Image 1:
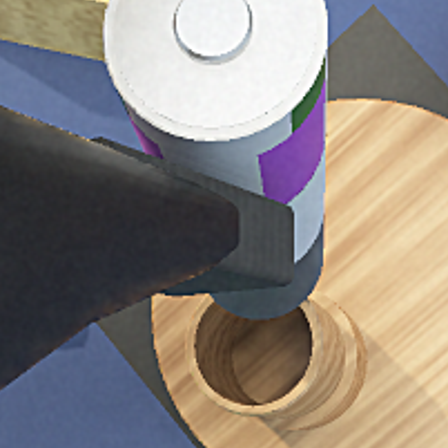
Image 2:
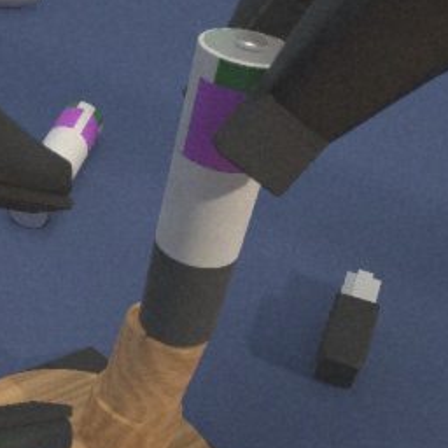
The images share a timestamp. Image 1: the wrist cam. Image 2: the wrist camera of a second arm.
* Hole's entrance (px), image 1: x=252, y=344
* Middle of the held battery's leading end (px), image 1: x=260, y=257
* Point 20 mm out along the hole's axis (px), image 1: x=218, y=331
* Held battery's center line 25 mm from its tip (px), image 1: x=248, y=198
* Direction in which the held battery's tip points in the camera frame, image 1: [0.06, 0.11, 0.99]
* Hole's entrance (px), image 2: x=167, y=325
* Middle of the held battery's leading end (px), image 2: x=176, y=322
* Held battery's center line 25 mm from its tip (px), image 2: x=199, y=233
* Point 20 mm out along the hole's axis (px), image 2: x=195, y=258
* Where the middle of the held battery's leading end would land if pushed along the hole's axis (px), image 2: x=164, y=350
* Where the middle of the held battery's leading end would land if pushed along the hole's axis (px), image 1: x=272, y=267
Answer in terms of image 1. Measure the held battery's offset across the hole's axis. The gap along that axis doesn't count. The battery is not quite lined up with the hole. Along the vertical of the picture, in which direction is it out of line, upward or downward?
Upward
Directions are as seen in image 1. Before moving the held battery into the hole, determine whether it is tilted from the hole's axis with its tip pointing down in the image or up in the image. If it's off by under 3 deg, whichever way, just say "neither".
Down
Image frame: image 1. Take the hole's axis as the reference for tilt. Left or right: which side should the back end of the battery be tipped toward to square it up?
Left
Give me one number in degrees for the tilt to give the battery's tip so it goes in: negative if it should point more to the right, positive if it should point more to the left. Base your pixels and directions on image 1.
-9°
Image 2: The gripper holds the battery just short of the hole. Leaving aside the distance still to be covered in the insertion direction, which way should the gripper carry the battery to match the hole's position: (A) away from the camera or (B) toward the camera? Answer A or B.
A
